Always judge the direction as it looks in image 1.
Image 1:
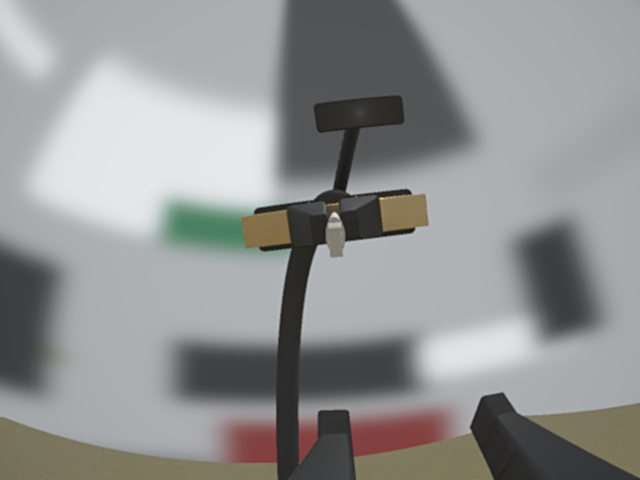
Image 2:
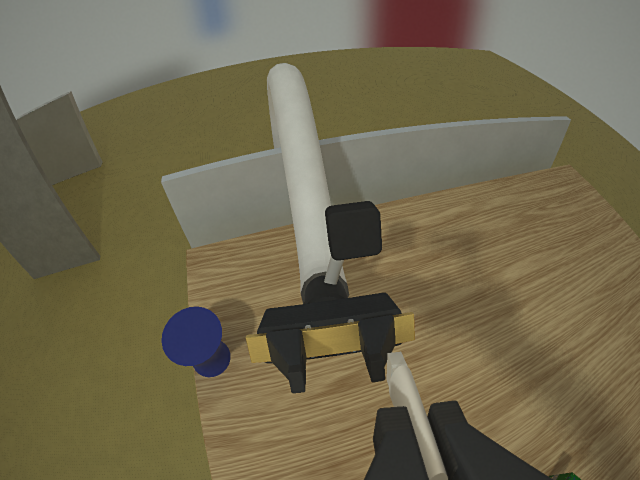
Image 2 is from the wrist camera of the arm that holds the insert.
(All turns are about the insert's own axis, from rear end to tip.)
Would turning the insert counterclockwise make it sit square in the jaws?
Yes
